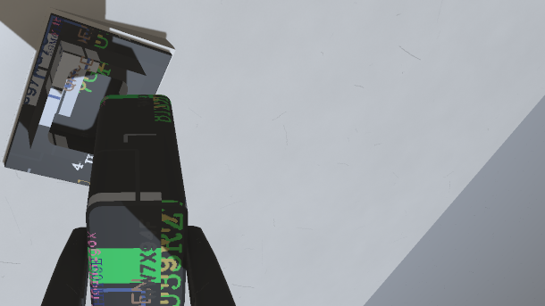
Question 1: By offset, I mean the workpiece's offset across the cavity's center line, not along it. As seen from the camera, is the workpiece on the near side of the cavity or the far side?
near
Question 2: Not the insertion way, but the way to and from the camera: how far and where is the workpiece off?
5 mm too close to the camera
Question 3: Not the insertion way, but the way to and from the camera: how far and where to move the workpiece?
5 mm farther from the camera
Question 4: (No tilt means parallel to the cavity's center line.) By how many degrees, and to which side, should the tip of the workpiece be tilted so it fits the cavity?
9.0° to the left
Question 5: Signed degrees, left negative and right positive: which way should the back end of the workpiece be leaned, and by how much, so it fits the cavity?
+9.0°
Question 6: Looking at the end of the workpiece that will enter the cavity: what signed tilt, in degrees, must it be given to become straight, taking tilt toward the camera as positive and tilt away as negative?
9.2°
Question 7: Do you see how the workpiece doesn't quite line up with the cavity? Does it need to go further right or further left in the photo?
It needs to go further left.
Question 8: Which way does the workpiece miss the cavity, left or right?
right
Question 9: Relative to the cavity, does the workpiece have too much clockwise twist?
No.
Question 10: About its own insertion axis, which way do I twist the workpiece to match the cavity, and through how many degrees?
Clockwise, through 22.0 degrees.
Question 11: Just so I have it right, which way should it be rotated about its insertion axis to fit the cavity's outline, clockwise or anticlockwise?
Clockwise
